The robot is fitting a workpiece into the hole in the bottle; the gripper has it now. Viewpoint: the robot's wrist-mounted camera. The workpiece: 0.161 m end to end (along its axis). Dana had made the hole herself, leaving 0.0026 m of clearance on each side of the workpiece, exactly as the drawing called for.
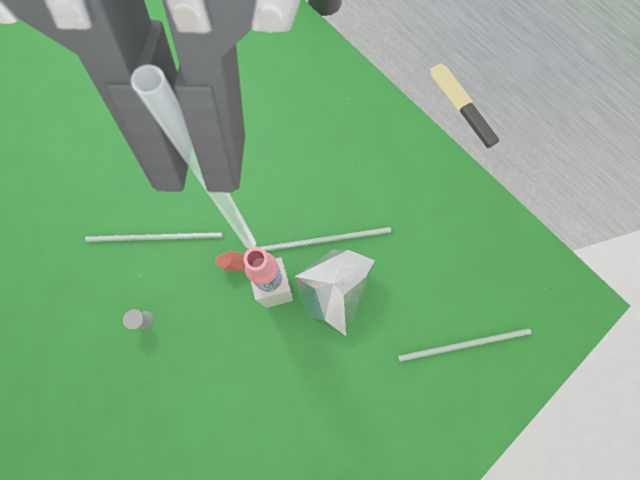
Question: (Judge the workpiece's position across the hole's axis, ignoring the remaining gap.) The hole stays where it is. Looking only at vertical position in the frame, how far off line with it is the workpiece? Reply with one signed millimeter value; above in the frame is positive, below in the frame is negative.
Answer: +1.2 mm
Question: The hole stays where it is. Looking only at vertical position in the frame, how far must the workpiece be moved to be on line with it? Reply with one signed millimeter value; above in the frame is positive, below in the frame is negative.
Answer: -1.2 mm
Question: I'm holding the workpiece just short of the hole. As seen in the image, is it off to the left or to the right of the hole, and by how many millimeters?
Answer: To the right, 1.9 mm
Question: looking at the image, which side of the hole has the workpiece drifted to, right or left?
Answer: right
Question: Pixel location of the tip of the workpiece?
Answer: (250, 243)
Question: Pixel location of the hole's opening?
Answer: (255, 258)
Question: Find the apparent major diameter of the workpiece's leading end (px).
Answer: 12 px
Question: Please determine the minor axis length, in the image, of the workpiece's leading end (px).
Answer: 11 px
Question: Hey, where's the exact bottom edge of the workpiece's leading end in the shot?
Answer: (249, 248)
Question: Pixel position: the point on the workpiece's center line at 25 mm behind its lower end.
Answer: (243, 232)
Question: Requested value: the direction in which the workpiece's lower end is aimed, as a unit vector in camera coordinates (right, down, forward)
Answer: [-0.03, 0.22, 0.98]
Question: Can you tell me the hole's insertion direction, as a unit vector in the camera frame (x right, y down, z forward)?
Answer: [-0.04, 0.22, 0.98]
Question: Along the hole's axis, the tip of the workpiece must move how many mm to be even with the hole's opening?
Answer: Hard to tell from nearly end-on: roughly 29 to 59 mm. A side view would help.
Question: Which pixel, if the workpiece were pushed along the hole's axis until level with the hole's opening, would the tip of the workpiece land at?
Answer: (258, 257)
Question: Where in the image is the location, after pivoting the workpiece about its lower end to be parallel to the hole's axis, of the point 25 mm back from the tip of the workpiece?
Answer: (244, 232)
